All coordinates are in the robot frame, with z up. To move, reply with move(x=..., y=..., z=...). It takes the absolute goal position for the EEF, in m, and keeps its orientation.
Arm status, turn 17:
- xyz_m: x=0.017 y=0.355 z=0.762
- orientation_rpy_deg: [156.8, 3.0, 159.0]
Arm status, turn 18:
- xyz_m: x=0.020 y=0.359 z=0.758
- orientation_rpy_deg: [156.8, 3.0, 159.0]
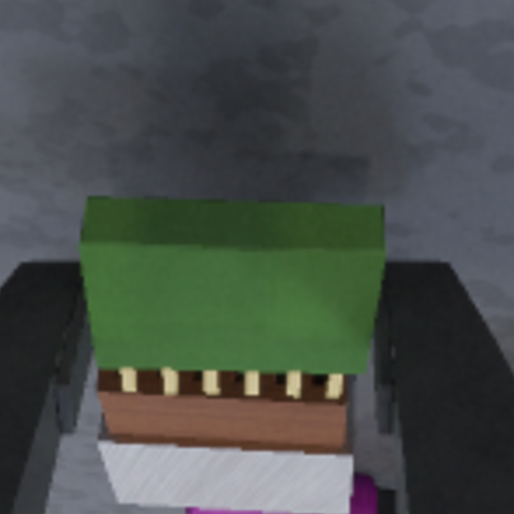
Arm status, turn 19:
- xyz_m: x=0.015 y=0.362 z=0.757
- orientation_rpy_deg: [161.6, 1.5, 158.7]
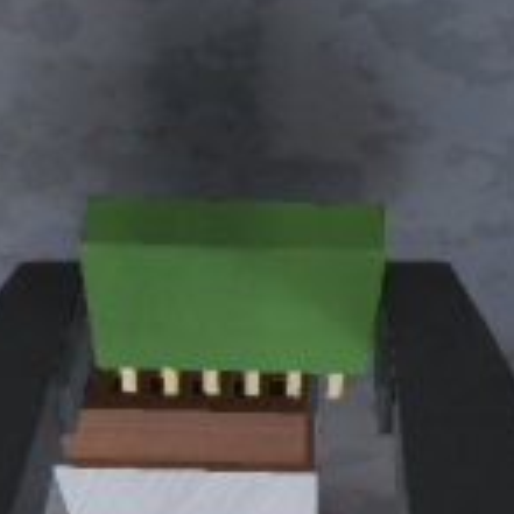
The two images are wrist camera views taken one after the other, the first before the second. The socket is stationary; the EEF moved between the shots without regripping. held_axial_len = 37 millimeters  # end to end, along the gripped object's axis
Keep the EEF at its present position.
move(x=0.015, y=0.362, z=0.757)
